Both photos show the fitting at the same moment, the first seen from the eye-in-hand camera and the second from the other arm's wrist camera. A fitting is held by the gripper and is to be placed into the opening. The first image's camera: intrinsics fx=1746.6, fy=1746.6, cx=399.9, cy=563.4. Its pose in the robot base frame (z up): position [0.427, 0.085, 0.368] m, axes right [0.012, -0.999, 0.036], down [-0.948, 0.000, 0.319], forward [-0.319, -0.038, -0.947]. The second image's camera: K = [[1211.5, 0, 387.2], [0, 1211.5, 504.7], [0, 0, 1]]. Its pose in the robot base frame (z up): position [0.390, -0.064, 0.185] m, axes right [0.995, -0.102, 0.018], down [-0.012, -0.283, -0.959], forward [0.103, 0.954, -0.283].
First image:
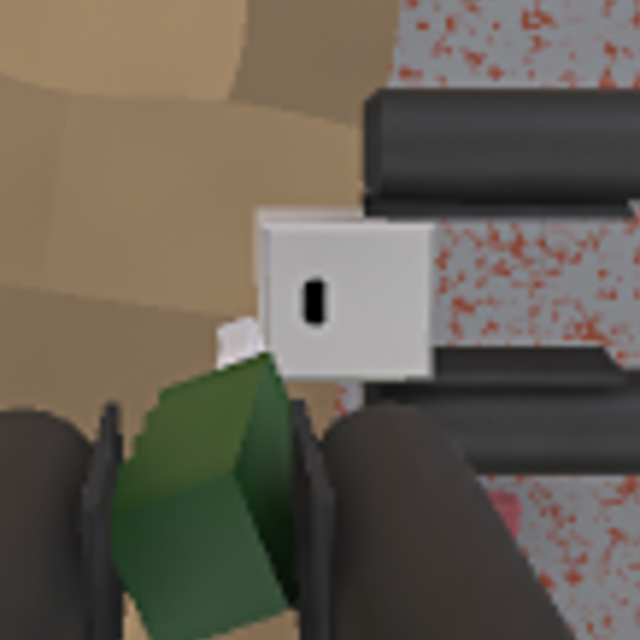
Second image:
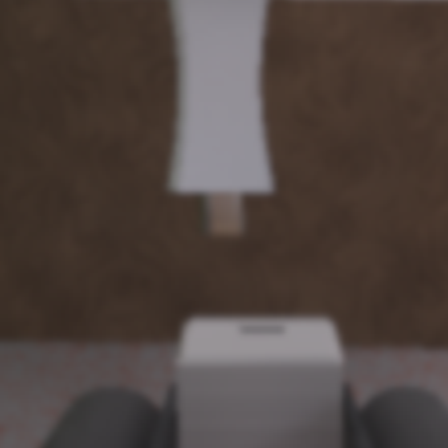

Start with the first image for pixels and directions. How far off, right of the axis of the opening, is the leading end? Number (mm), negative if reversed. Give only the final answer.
-7.1
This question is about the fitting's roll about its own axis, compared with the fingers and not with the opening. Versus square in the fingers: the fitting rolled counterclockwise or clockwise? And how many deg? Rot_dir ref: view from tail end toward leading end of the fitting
Hard to tell from this view: probably between 4 degrees counterclockwise and 36 degrees counterclockwise. A closer look or another angle would help.
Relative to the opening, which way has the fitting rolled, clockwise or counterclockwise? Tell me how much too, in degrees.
Unclear from this view: probably between 1 degree counterclockwise and 33 degrees counterclockwise. I'd look again from closer, or from another side.
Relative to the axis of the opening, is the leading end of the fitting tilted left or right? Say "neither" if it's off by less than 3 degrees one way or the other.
right
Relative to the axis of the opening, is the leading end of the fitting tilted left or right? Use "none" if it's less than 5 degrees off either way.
right
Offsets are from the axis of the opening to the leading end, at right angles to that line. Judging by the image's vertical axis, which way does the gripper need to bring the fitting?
Up
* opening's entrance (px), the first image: [315, 302]
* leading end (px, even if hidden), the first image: [259, 362]
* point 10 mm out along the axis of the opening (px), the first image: [321, 318]
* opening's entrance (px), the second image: [262, 329]
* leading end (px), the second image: [221, 234]
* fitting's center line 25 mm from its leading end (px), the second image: [218, 21]
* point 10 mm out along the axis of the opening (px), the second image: [261, 248]
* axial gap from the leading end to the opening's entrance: 10.5 mm
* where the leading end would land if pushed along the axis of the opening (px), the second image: [223, 317]
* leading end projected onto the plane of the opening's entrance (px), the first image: [255, 344]
